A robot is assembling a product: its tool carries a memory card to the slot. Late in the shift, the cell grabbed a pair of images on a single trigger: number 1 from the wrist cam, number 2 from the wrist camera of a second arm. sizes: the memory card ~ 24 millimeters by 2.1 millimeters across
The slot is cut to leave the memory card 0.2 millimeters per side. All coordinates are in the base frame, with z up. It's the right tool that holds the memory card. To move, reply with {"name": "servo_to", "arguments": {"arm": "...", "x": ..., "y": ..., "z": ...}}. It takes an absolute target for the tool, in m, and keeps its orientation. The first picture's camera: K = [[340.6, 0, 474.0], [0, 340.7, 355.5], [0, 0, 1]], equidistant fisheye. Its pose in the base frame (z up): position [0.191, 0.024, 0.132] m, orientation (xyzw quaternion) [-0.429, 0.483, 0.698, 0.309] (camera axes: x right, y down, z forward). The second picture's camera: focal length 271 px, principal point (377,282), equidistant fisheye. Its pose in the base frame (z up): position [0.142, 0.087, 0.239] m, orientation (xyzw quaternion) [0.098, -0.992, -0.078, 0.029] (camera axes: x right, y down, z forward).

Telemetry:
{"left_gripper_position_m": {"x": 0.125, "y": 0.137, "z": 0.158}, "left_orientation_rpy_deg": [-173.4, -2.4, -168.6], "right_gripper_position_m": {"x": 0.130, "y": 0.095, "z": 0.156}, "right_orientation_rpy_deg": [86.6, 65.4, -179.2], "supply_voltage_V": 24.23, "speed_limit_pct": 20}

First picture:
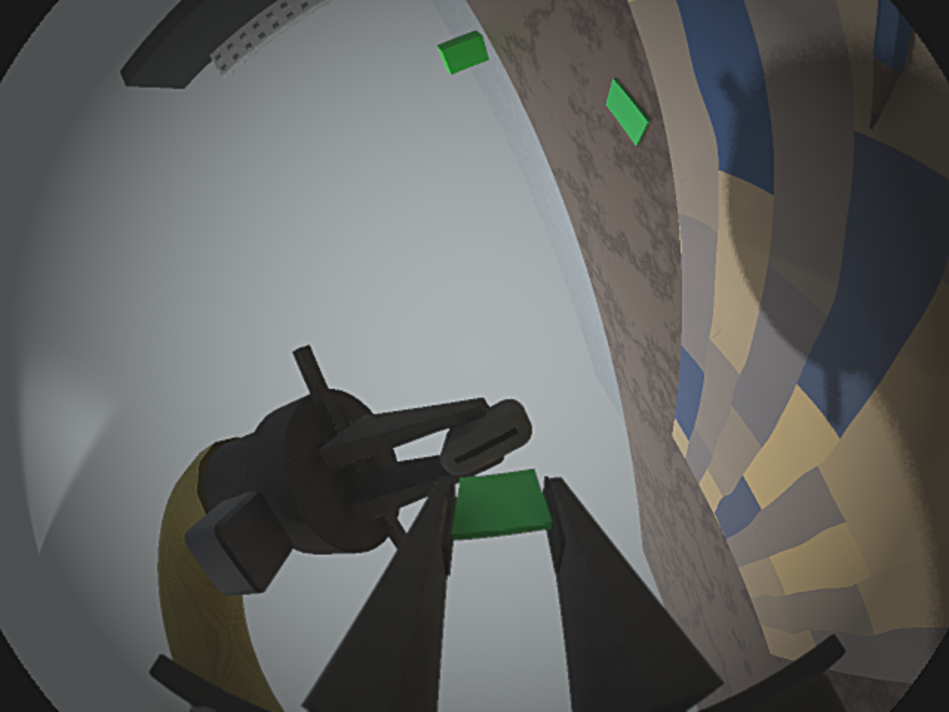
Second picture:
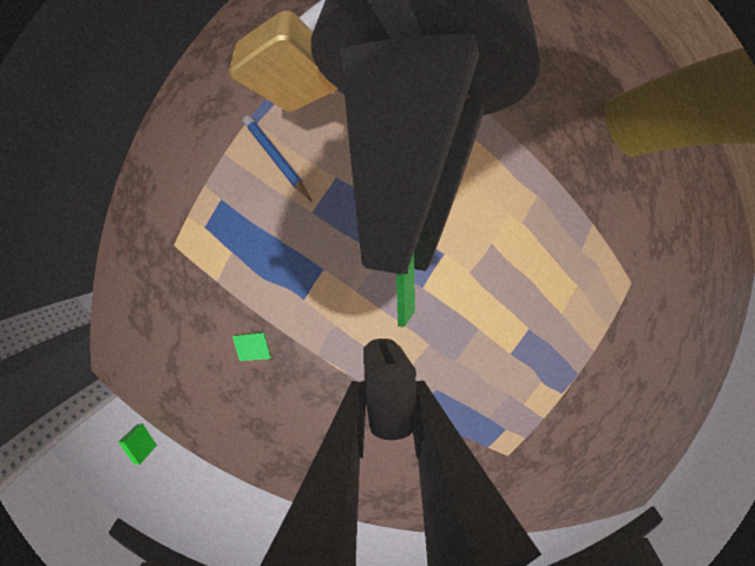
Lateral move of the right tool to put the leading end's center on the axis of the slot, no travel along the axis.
{"name": "servo_to", "arguments": {"arm": "right", "x": 0.137, "y": 0.097, "z": 0.157}}

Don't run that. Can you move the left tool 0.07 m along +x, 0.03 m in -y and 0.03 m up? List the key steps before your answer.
Now at {"x": 0.125, "y": 0.137, "z": 0.158}
Move by {"x": 0.070, "y": -0.030, "z": 0.030}
x: 0.125 + 0.070 = 0.195
y: 0.137 - 0.030 = 0.107
z: 0.158 + 0.030 = 0.188
Answer: {"name": "servo_to", "arguments": {"arm": "left", "x": 0.195, "y": 0.107, "z": 0.188}}
